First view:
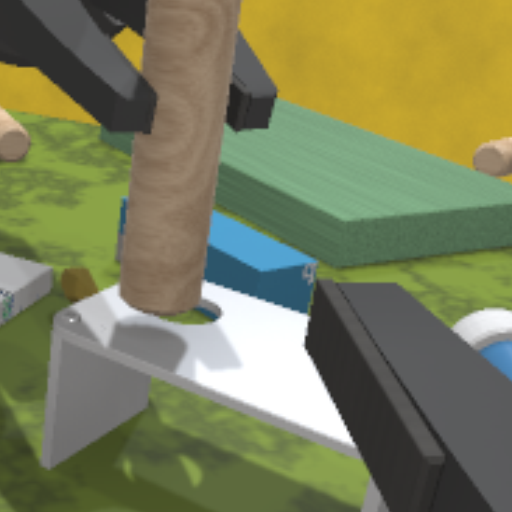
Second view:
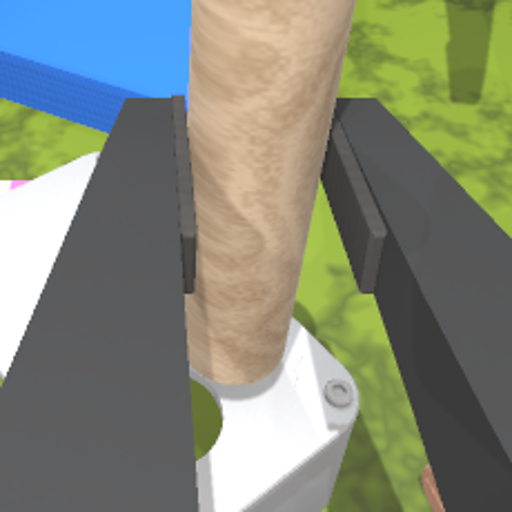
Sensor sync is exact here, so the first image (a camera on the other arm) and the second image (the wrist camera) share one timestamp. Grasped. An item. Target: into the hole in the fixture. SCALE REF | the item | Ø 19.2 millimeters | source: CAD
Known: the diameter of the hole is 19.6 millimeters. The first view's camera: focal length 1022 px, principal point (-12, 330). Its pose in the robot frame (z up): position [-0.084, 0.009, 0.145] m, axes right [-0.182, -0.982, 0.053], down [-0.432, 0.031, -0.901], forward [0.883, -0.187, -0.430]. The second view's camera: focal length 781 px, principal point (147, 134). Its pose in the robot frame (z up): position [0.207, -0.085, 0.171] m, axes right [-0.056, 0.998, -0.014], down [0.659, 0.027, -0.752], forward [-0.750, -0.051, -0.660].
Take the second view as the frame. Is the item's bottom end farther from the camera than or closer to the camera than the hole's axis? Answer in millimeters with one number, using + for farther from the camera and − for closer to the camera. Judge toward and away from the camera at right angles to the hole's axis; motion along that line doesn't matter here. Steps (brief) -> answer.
The second view: tip at (231, 343), hole at (168, 414)
The first view: tip at (158, 303), hole at (182, 308)
Let g be the gap along the axis, d the offset away from the second view's camera, and s the offset to the right in the second view
s ≈ 10.6 mm
In the second view it looks 12.4 mm out along the axis: 0.48 g + 0.87 d - 0.06 s = 12.4
In the first view it looks 0.4 mm out along the axis: 0.92 g - 0.37 d - 0.14 s = 0.4
Solving: g = 6.6 mm, d = 11.3 mm
=> 11.3
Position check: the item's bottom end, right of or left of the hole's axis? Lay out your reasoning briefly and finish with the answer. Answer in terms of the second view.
Tip at (231, 343), hole at (168, 414)
Gap along the axis ≈ 6.5 mm
Pushed straight in, it lands at (229, 363)
Its miss has a component of 58.0 px right
Scale that way ≈ 5.48 px/mm
Offset = 58.0 / 5.48 = 10.6 mm
=> Right
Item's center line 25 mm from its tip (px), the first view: (170, 201)
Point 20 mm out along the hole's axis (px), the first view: (193, 232)
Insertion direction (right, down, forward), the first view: [-0.05, 0.90, 0.43]
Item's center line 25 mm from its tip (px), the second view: (241, 255)
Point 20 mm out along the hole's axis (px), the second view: (168, 350)
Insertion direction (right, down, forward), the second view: [0.01, 0.75, 0.66]
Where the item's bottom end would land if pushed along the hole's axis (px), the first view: (154, 328)
